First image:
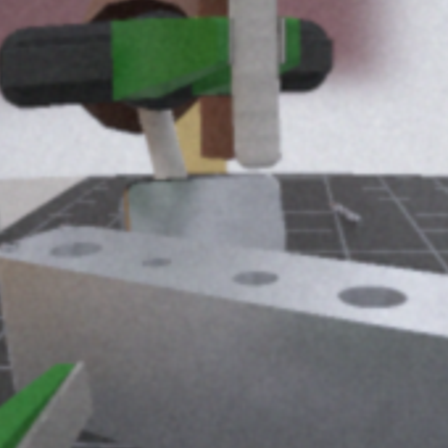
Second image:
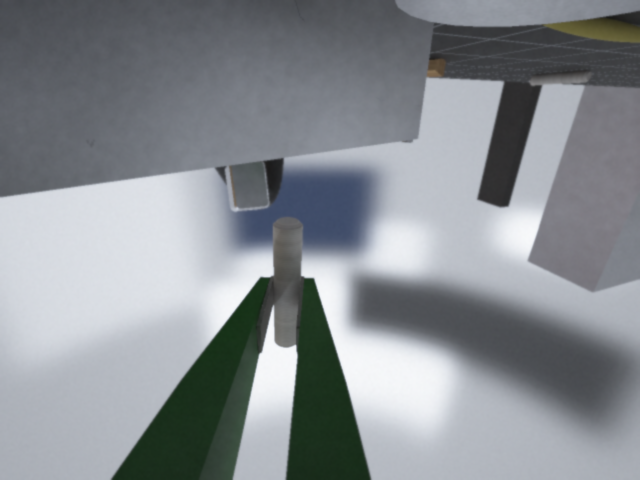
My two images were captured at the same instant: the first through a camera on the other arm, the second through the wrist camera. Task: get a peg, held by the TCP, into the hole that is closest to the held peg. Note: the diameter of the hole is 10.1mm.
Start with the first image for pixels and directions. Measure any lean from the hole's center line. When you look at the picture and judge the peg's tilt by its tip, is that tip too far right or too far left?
The tip is too far right.

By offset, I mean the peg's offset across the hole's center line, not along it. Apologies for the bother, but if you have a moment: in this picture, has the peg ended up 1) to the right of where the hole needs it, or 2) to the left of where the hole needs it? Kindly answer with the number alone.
1

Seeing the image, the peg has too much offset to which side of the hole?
The right

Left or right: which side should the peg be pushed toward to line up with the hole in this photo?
left

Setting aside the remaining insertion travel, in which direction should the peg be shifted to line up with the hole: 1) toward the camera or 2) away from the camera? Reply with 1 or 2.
1

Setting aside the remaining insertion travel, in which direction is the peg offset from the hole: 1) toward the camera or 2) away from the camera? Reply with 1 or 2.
2
